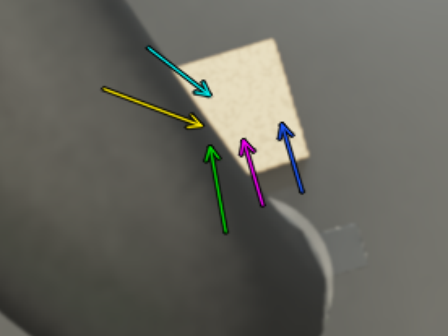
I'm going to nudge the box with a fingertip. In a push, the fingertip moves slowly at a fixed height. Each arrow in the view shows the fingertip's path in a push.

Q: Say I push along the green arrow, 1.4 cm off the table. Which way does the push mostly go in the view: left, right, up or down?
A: up

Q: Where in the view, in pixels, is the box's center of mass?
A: (235, 115)

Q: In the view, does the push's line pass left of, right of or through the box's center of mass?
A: Left of it

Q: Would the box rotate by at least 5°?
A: Yes.
